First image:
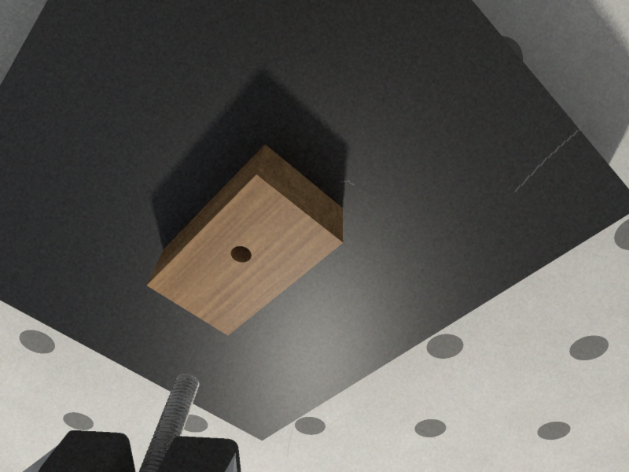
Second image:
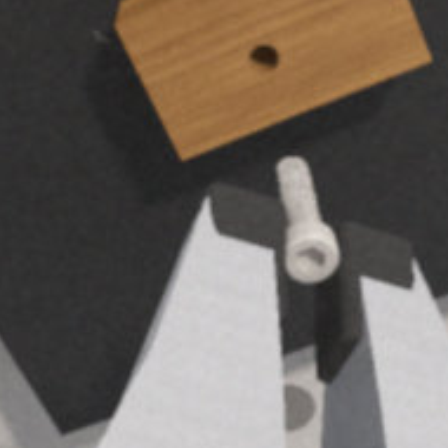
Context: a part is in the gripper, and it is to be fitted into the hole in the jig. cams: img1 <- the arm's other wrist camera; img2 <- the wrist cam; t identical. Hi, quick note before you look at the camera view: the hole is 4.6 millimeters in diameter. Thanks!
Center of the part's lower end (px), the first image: x=187, y=381
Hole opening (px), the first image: x=241, y=254
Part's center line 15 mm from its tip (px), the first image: x=155, y=467
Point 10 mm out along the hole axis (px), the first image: x=233, y=284
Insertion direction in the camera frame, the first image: [0.04, -0.59, 0.81]
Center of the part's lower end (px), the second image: x=292, y=171
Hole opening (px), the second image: x=264, y=58
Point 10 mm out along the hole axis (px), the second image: x=266, y=82
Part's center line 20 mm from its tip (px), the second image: x=309, y=254
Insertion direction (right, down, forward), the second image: [0.00, -0.50, 0.87]
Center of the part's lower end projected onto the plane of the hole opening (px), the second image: x=279, y=73
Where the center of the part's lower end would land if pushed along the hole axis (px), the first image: x=227, y=249

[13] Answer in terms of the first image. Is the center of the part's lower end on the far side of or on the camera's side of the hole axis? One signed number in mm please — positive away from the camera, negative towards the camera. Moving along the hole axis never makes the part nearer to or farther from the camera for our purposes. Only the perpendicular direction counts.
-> -0.3

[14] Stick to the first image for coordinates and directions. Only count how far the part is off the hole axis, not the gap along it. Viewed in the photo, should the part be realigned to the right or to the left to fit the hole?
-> Right

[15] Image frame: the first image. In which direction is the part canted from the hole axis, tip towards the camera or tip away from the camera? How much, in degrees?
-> Away, 0.2 deg

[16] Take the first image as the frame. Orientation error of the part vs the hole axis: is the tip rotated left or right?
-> Right

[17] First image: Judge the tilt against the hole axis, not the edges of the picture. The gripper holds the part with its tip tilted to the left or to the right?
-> The tip is tilted to the right.
